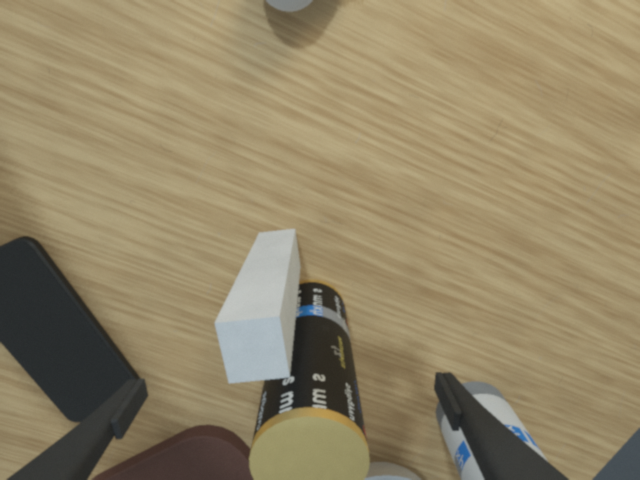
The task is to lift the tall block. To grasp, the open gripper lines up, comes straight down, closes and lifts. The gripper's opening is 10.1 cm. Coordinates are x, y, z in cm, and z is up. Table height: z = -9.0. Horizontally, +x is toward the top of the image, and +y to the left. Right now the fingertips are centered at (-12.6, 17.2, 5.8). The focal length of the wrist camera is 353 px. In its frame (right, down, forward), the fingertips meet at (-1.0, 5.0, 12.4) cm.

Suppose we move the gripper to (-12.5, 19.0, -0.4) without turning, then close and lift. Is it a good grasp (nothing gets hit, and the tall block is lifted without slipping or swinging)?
Yes.
